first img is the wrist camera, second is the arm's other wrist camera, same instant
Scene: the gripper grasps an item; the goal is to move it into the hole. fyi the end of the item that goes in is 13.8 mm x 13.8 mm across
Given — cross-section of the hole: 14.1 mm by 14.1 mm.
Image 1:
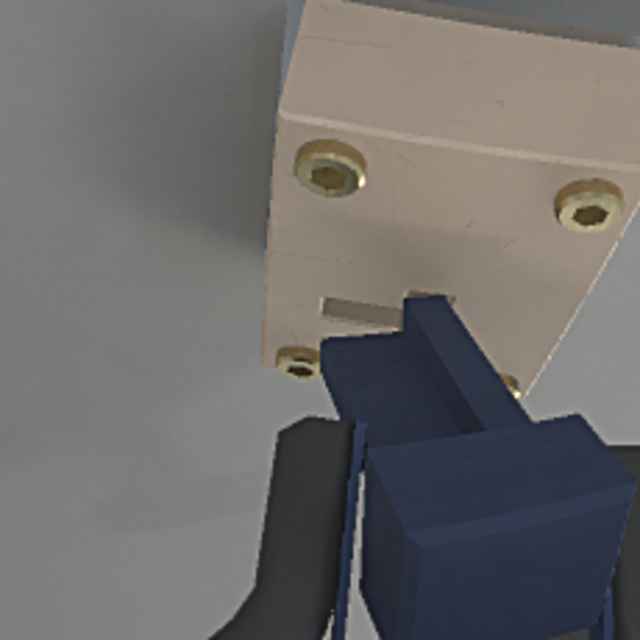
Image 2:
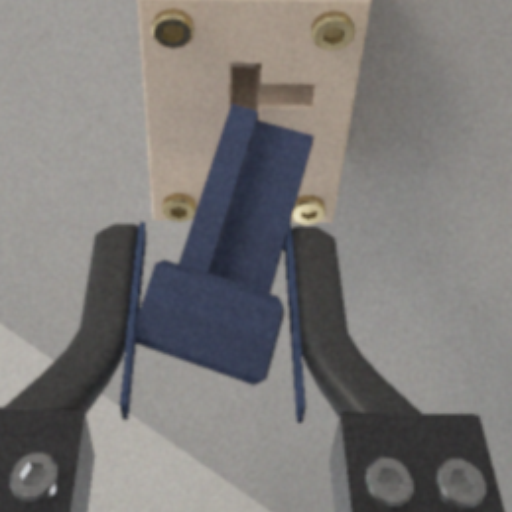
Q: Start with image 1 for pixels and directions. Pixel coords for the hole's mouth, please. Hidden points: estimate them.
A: (382, 317)
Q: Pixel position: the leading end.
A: (380, 349)
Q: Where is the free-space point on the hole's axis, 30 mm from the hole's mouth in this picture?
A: (359, 555)
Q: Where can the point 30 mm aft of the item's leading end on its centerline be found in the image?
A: (479, 528)
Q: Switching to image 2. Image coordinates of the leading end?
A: (273, 128)
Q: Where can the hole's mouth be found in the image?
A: (272, 96)
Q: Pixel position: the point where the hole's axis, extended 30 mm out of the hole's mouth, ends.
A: (282, 241)
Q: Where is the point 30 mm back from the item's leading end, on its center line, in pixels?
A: (218, 308)
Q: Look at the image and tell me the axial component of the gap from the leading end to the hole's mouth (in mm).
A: 5 mm
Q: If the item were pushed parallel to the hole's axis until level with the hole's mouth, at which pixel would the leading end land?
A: (271, 105)
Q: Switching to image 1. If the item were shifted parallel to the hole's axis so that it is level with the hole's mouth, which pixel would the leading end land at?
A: (384, 309)
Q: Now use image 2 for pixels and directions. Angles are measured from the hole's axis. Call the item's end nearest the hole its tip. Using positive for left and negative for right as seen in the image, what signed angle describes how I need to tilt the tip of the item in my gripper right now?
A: 20°
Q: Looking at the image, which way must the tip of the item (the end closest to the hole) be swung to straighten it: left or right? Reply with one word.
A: left
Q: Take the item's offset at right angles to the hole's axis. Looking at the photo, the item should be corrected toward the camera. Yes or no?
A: Yes
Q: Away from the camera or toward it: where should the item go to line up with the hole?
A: Toward it
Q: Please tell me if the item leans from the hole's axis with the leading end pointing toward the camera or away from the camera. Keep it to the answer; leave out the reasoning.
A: Toward
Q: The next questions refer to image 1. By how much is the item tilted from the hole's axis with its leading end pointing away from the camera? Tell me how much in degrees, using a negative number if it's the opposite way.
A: +28
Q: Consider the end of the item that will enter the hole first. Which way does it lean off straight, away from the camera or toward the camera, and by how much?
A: Away from the camera, 28°
